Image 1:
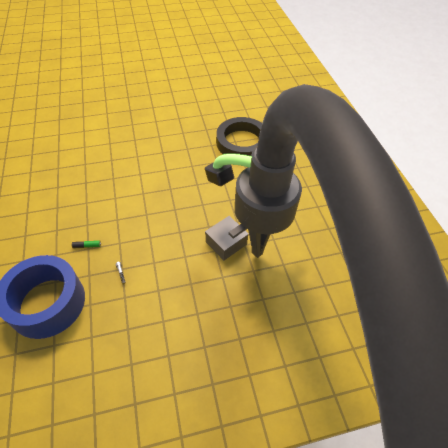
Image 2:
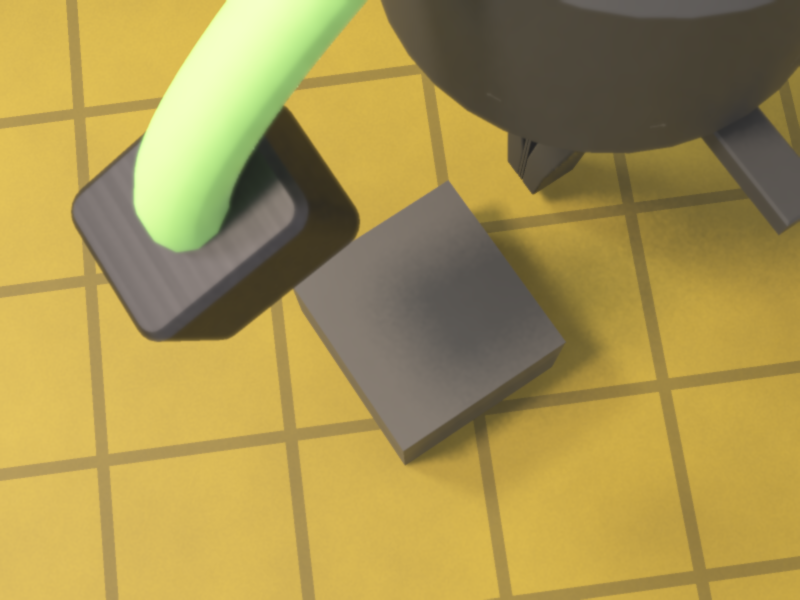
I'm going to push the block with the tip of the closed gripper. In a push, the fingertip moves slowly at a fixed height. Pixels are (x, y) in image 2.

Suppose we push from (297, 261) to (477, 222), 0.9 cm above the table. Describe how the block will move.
It slides, and turns clockwise by about 15° (seen from above).
